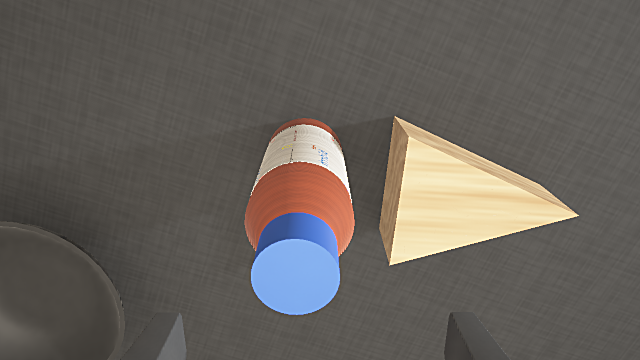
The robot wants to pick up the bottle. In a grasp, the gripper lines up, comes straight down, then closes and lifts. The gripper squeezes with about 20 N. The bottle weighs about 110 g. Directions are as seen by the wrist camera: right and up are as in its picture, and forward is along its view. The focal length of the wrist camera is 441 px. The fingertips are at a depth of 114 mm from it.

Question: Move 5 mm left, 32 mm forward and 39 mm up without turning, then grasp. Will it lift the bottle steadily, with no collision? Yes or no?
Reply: No
